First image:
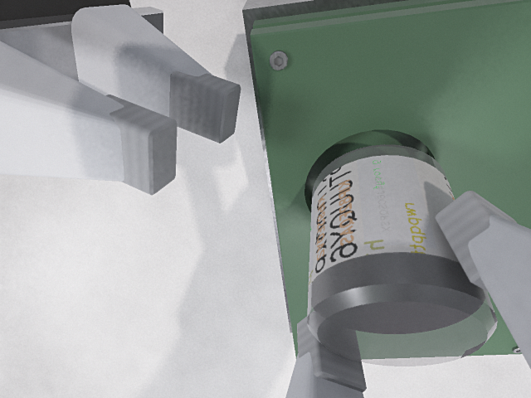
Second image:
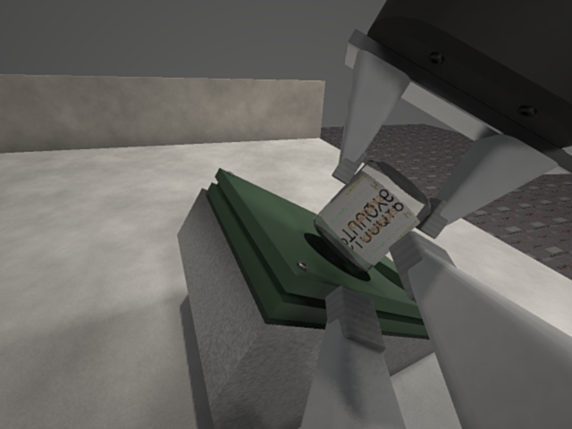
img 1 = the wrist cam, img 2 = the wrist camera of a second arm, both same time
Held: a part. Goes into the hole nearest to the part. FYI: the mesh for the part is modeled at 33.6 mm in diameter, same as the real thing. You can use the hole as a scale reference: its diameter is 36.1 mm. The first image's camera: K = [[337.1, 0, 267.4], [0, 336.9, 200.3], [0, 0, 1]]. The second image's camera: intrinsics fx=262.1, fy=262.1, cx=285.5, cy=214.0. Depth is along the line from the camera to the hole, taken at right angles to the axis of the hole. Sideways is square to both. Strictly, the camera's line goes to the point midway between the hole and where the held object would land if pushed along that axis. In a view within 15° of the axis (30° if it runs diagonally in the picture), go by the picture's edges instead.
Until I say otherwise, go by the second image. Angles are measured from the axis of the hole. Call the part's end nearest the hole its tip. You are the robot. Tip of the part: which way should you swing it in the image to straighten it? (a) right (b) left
a
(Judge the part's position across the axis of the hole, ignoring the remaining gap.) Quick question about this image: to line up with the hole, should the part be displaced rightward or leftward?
It should be displaced rightward.
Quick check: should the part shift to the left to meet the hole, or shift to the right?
It should shift to the right.
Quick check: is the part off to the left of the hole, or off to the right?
It's off to the left.
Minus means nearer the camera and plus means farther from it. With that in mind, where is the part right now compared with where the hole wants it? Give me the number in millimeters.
-1.1 mm
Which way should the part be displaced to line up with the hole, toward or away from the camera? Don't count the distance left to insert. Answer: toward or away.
away
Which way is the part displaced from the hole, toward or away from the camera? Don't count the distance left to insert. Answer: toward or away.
toward
